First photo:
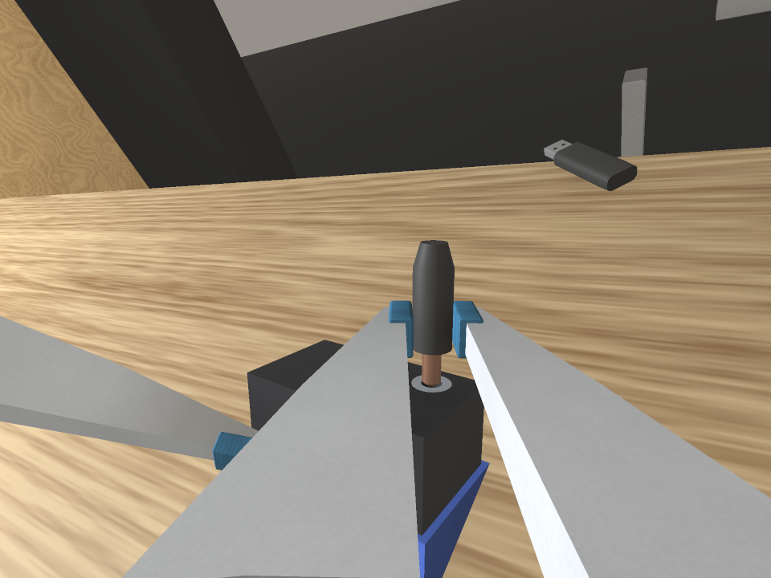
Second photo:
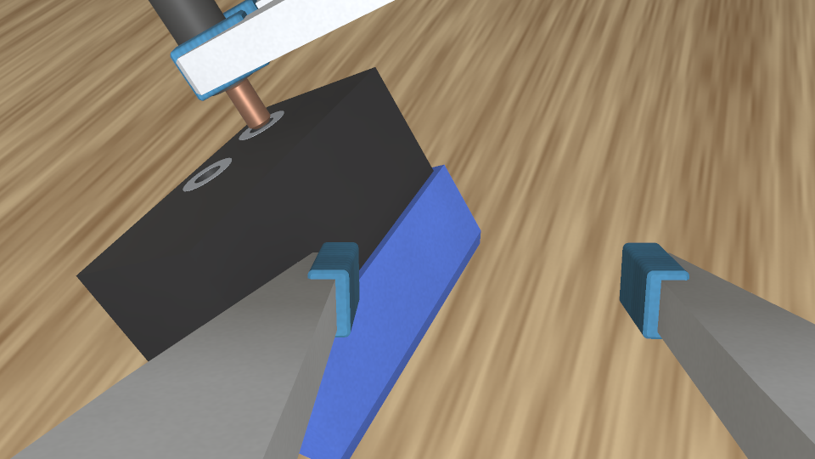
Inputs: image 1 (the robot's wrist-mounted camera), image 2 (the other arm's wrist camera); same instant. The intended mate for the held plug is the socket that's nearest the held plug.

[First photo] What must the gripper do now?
It's lined up and straight, so guide it straight in.
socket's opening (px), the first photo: [431, 383]
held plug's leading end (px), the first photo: [431, 382]
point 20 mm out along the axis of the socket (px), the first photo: [433, 317]
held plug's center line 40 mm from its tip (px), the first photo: [434, 246]
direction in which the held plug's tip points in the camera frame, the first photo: [0.01, 0.97, 0.25]
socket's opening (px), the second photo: [261, 125]
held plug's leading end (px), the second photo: [261, 124]
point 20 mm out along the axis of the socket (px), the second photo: [209, 46]
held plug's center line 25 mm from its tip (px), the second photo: [197, 23]
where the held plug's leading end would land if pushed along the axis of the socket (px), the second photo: [262, 125]
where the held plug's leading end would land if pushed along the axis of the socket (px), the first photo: [431, 383]
